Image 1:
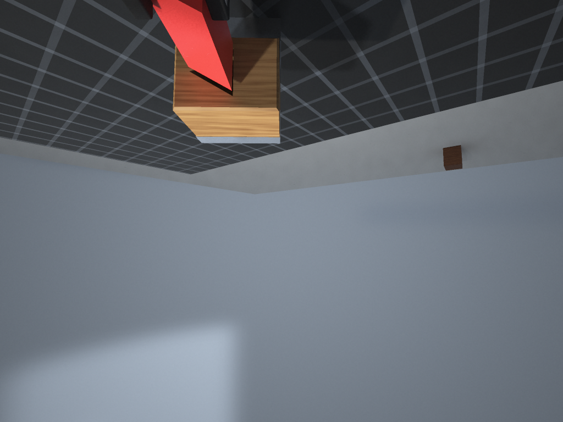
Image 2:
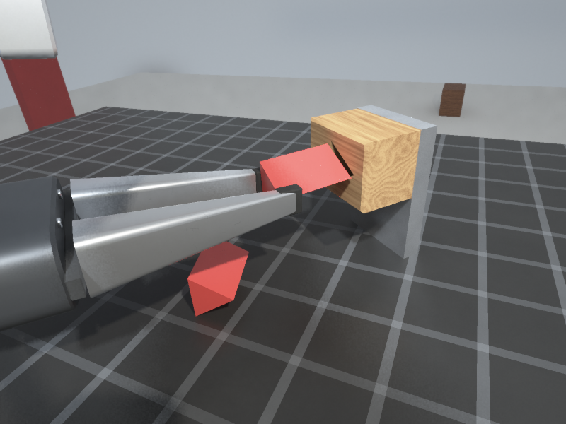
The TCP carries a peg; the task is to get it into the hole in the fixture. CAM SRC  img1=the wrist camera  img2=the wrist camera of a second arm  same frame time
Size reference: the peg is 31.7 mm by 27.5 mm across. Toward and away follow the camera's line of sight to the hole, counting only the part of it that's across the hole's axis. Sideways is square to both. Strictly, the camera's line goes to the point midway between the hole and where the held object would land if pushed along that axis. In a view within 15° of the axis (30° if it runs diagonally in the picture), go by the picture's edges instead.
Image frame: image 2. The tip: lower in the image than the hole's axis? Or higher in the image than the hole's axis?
Lower
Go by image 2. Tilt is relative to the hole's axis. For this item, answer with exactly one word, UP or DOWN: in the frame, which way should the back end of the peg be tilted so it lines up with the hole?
UP
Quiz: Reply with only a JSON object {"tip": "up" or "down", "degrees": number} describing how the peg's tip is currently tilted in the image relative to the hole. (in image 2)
{"tip": "up", "degrees": 2}
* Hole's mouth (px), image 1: (218, 71)
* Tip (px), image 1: (217, 66)
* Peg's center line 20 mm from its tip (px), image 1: (207, 40)
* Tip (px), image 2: (335, 169)
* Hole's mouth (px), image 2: (338, 166)
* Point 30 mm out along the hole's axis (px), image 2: (300, 175)
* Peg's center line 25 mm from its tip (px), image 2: (304, 178)
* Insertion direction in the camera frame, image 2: [0.89, -0.26, 0.38]
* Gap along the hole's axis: 2.4 mm
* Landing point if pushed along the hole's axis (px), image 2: (337, 168)
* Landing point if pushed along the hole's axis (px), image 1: (218, 69)
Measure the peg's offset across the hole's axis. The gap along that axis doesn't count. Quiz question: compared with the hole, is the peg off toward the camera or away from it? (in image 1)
Away from it
